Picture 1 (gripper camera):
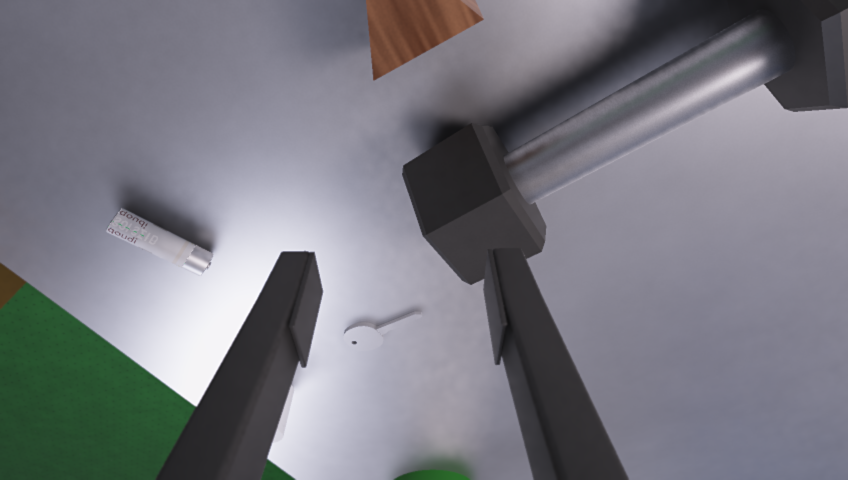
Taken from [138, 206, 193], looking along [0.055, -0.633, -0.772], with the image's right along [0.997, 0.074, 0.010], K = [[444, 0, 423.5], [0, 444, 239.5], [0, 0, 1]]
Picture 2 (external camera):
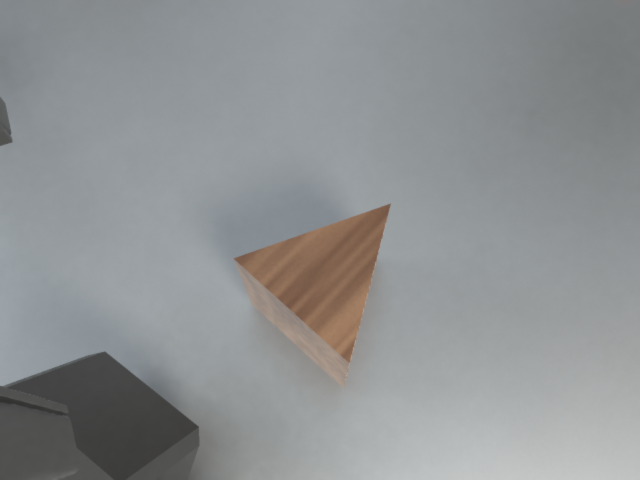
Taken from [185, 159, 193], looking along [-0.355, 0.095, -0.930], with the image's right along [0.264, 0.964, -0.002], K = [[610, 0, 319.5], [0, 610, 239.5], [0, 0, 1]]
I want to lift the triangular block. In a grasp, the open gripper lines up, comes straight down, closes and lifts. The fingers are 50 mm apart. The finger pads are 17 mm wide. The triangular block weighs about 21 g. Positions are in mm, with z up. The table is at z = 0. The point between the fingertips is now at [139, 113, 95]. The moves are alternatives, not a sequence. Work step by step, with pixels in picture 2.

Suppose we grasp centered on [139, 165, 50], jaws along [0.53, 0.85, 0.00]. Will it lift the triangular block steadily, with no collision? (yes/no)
Open fingertips: [201, 254] and [395, 309]
Their height above the table: 50 mm
Way in: clear.
Between the pads: nothing. They close 6 mm short of it.
Answer: no

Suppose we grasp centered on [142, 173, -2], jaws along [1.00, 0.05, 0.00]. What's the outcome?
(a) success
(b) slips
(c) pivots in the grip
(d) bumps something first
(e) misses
Open fingertips: [304, 264] and [353, 409]
Their height above the table: -2 mm
Way in: a finger hits the table at [379, 403].
Answer: d

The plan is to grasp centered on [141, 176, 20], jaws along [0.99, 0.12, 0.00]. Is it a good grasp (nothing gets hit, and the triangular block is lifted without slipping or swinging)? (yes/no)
Open fingertips: [306, 236] and [373, 391]
Their height above the table: 20 mm
Way in: clear.
The fingers overlap it by 24 mm from their tips.
Width at the pads: 35 mm
Once gripped, the pads press on it head-on.
Weight: about 21 g
Center of mass: [324, 296], 5 mm horizontally from the middle of where it's gripped
The pads can hold that.
Answer: yes

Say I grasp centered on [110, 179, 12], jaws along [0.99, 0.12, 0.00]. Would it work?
Open fingertips: [292, 160] and [351, 293]
Their height above the table: 12 mm
Way in: a finger hits the triangular block at [329, 274].
Answer: No.
